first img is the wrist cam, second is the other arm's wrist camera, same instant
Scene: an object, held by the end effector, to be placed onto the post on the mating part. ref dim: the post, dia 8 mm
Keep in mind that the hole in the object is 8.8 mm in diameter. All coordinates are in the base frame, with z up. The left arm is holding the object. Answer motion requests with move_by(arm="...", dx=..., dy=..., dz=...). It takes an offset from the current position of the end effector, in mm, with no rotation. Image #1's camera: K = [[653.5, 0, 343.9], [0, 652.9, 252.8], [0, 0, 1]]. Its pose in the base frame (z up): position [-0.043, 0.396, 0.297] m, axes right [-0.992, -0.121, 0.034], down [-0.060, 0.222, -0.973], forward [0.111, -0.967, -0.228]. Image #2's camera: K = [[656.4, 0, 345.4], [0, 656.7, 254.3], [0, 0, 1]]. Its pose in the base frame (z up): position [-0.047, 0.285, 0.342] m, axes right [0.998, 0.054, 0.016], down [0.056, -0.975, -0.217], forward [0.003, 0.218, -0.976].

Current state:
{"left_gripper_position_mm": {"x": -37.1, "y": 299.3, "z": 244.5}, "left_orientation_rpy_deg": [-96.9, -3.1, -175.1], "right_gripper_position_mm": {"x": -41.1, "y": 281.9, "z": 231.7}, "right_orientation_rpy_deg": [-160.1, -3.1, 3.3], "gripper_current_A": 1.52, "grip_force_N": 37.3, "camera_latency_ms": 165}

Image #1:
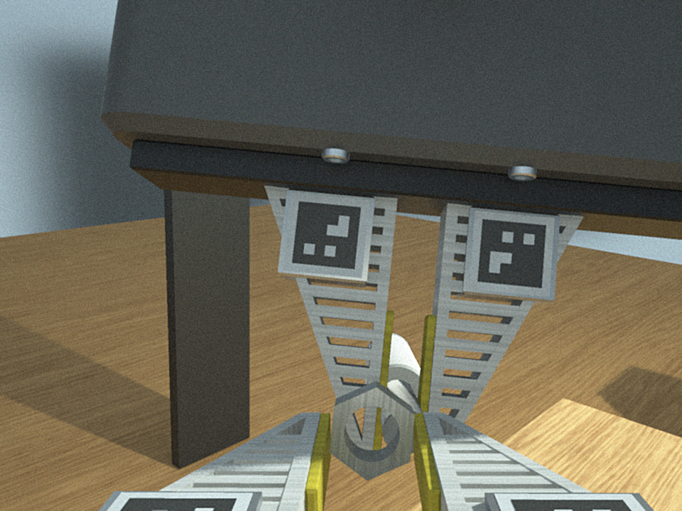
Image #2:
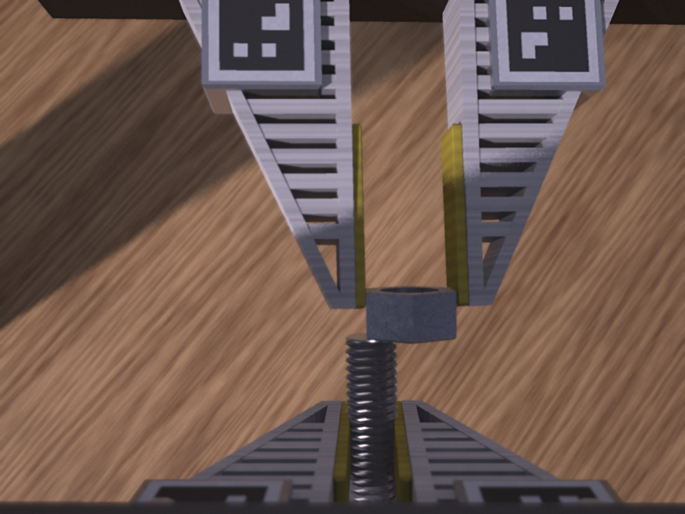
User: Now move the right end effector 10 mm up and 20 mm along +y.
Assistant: move_by(arm="right", dx=0.0, dy=20.0, dz=10.0)
